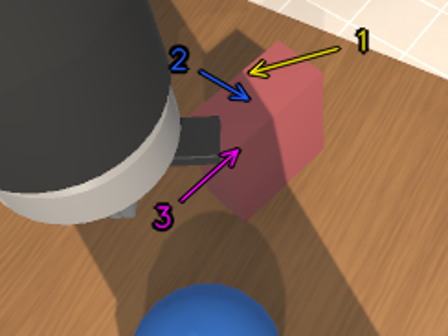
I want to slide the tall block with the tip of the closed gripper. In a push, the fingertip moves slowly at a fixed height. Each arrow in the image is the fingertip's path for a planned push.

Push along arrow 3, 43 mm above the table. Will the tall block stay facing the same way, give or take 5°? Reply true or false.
true
